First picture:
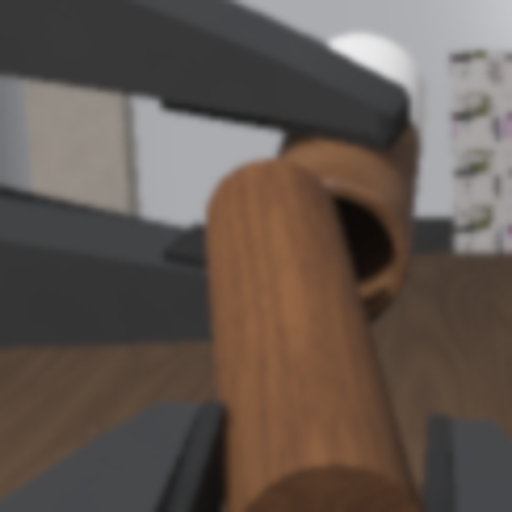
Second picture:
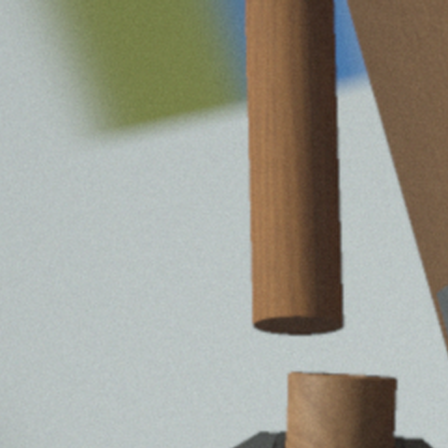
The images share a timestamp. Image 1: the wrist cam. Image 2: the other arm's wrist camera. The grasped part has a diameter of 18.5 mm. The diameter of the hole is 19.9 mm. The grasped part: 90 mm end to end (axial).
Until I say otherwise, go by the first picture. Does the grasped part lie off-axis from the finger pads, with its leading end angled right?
No
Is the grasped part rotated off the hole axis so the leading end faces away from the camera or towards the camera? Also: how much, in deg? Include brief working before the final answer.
Leading end at x=271, y=221
50 mm back along its center line: x=298, y=370
If it were straight, that would be at x=219, y=396
The difference has a component of 39.8 px towards the camera
At about 7.5 px/mm, that's 39.8 / 7.5 = 5.3 mm
Its tail end leans asin(5.3 / 50) = 6° that way, so its leading end points away from the camera
Answer: 6° away
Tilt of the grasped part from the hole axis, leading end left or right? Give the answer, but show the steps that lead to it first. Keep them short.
Leading end at x=271, y=221
50 mm back along its center line: x=298, y=370
If it were straight, that would be at x=219, y=396
The difference has a component of 70.2 px right
At about 8.87 px/mm, that's 70.2 / 8.87 = 7.9 mm
Its tail end leans asin(7.9 / 50) = 9° that way, so its leading end points left
Answer: Left
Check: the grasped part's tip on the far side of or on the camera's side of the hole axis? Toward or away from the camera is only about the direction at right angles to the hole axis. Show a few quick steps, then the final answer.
The first picture: leading end at x=271, y=221, hole at x=329, y=255
The second picture: leading end at x=298, y=326, hole at x=343, y=374
Let g be the gap along the axis, d the offset away from the first picture's camera, and s the offset to the right in the first picture
s ≈ -9.2 mm
In the first picture it looks -2.9 mm out along the axis: 0.43 g + 0.9 d + 0.04 s = -2.9
In the second picture it looks 9.4 mm out along the axis: 1.0 g - 0.01 d + 0.02 s = 9.4
Solving: g = 9.5 mm, d = -7.4 mm
Answer: Camera's side
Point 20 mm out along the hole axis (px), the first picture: x=316, y=316
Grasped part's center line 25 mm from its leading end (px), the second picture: x=295, y=207
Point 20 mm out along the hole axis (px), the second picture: x=346, y=281
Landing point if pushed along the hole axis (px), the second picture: x=297, y=373
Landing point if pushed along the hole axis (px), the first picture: x=279, y=195
